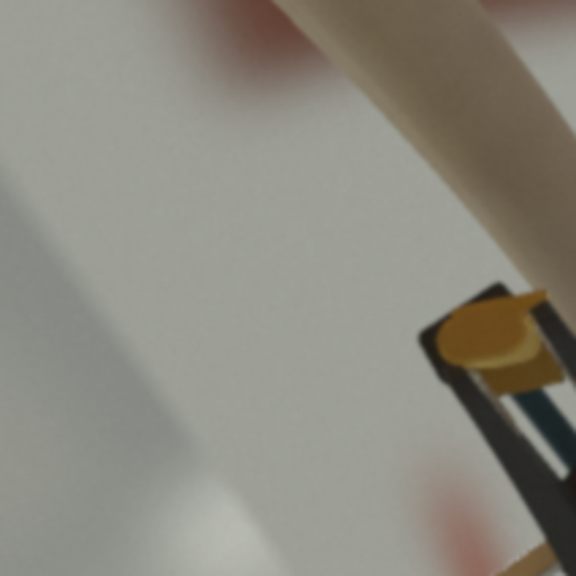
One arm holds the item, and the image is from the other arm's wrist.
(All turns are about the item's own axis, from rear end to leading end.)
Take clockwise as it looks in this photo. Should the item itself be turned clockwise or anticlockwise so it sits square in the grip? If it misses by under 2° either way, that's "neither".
Anticlockwise

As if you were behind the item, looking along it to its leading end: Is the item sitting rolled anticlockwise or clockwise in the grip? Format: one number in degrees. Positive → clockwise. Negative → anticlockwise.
-22

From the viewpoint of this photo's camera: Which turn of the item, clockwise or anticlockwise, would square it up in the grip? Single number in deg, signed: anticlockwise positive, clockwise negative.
22

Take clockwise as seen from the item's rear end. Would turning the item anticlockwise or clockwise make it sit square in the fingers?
Clockwise
